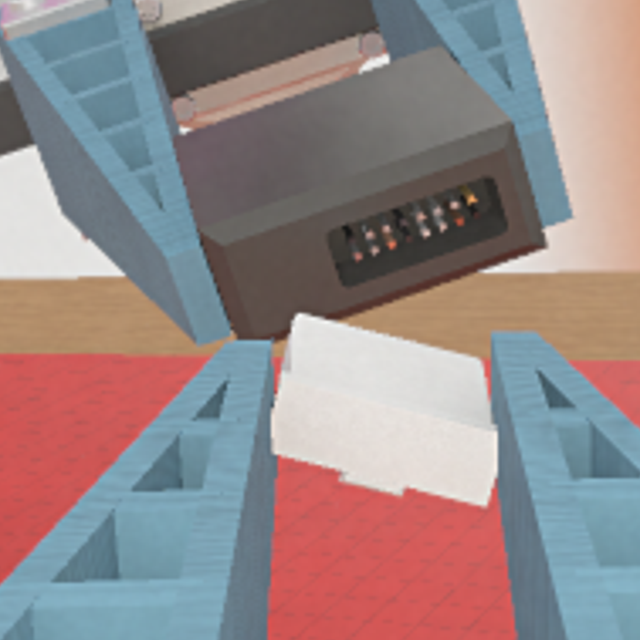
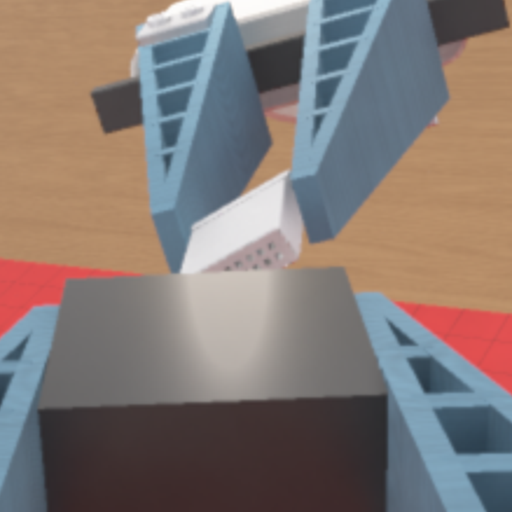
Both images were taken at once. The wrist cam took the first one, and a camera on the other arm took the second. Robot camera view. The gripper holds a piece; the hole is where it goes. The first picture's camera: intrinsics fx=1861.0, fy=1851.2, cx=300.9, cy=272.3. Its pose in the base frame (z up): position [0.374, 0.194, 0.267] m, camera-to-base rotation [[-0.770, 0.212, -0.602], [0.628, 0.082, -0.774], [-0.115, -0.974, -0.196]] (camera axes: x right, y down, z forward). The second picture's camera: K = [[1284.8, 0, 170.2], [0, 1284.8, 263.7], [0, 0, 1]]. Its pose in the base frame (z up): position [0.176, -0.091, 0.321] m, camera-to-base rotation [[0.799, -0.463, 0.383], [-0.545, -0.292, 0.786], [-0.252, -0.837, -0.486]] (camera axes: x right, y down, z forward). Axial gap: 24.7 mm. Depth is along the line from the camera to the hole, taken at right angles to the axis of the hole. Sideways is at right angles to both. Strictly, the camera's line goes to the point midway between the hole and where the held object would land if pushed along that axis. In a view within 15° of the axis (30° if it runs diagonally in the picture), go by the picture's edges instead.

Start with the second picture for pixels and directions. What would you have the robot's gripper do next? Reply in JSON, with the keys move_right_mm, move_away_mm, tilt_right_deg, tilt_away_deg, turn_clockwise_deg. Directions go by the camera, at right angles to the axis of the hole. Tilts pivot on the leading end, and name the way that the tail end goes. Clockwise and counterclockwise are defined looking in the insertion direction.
{"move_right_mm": -9.7, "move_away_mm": -2.7, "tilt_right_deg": -8, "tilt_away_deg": 6, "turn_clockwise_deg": -32}

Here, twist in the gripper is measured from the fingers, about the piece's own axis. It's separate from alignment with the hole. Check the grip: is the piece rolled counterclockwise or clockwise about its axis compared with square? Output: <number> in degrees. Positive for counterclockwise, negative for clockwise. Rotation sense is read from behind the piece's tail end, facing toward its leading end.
-17
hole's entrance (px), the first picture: (417, 232)
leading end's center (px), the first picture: (381, 365)
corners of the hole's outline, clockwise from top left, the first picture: (323, 232), (493, 173), (510, 232), (342, 290)
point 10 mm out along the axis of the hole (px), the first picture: (436, 261)
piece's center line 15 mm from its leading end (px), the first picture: (383, 419)
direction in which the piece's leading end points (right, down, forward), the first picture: [0.03, -0.28, 0.96]
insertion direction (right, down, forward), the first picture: [-0.14, -0.34, 0.93]
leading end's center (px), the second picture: (237, 272)
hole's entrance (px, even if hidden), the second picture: (173, 323)
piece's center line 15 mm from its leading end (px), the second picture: (245, 230)
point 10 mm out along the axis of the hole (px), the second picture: (173, 296)
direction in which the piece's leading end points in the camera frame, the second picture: [-0.14, 0.45, -0.88]
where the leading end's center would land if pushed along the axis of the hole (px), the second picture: (245, 337)
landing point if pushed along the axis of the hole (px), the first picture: (340, 280)
